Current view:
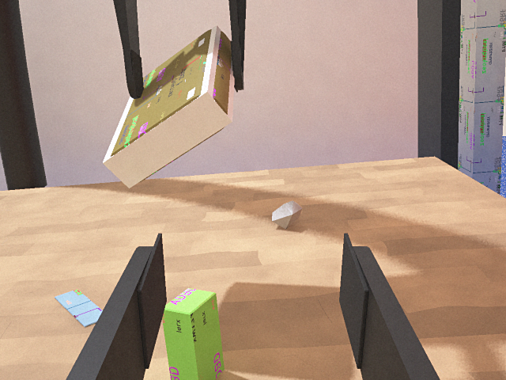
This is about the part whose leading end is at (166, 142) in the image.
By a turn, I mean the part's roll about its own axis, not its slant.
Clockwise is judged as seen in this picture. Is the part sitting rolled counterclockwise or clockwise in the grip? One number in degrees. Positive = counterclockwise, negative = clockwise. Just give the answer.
30

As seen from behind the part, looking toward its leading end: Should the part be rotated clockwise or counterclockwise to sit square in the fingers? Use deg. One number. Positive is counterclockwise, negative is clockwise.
30

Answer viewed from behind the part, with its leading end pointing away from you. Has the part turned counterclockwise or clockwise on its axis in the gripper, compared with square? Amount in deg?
30° clockwise
